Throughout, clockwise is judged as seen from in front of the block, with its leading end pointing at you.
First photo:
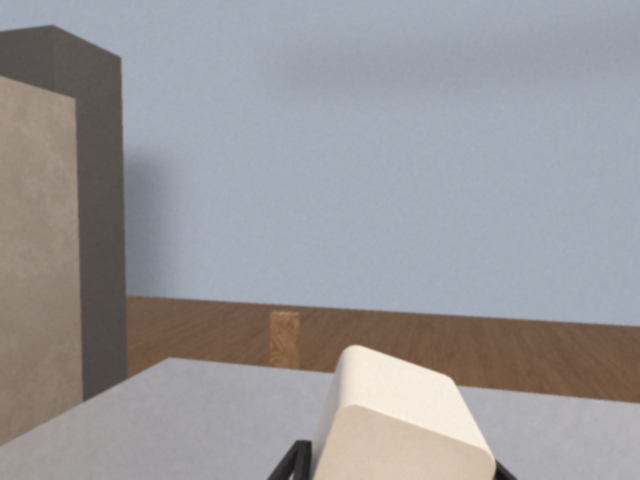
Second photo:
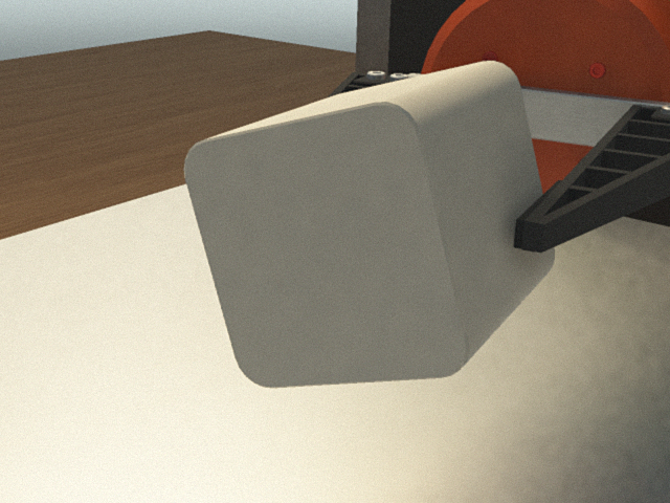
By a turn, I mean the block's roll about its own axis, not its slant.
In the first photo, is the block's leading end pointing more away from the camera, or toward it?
Away
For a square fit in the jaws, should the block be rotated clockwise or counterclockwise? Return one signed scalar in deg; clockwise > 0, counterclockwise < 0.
+18
